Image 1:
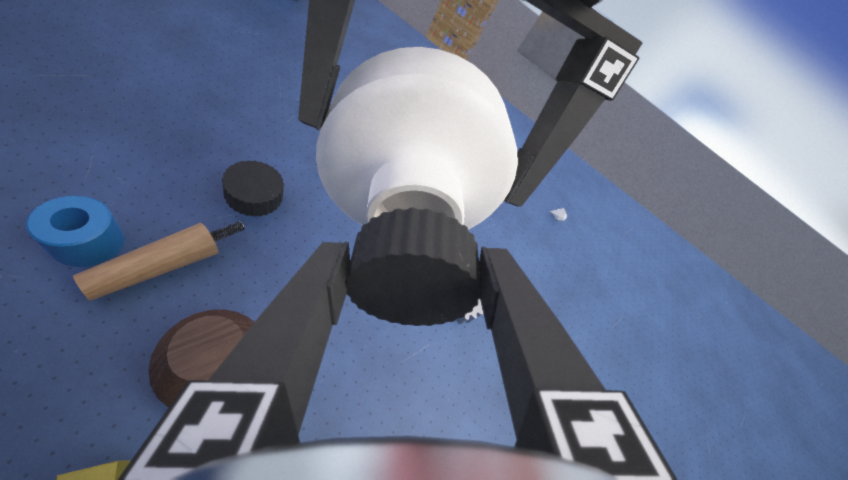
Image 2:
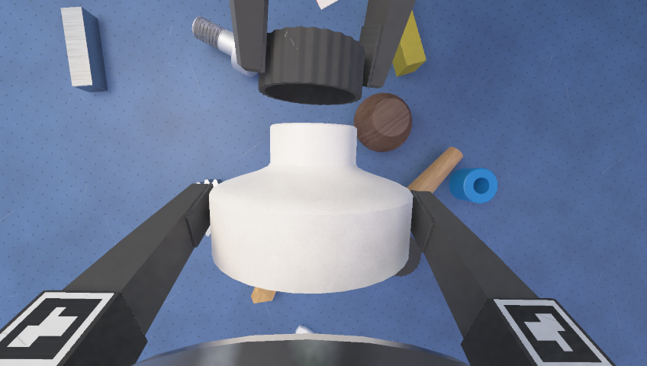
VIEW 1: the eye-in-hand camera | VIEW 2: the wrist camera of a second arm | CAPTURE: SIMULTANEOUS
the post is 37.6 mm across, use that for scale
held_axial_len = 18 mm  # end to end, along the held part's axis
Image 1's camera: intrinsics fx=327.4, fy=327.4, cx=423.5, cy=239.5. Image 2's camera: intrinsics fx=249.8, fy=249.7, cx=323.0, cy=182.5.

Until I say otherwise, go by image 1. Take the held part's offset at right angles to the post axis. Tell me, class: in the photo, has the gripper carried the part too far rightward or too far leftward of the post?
It has carried it too far rightward.

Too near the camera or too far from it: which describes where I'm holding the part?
Too far from it.

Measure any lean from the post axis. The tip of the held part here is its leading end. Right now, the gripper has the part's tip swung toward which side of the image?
Right

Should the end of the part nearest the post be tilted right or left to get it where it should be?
left
